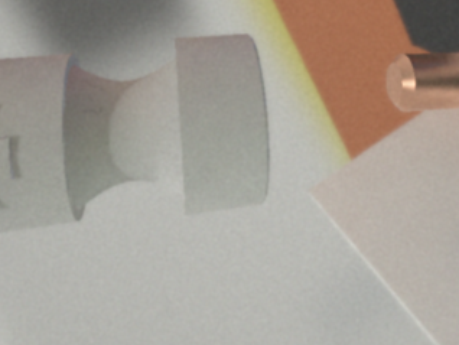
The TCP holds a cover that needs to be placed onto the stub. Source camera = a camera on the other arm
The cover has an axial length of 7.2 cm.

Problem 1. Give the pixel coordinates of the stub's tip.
(393, 82)
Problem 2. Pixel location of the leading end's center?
(255, 117)
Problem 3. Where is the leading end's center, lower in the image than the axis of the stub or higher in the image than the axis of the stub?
Lower
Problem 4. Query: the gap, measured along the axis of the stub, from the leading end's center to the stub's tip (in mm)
19.5
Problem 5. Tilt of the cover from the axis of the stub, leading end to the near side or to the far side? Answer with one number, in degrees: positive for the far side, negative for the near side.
-3
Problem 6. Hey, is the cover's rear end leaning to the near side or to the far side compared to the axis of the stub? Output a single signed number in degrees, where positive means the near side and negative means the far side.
-3
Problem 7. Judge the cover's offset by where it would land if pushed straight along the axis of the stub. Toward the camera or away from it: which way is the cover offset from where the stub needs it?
Toward
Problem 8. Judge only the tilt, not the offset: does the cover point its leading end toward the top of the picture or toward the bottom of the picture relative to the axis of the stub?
Up
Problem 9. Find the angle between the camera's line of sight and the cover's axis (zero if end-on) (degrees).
82
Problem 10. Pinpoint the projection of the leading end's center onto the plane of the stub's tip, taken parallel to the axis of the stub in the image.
(410, 108)
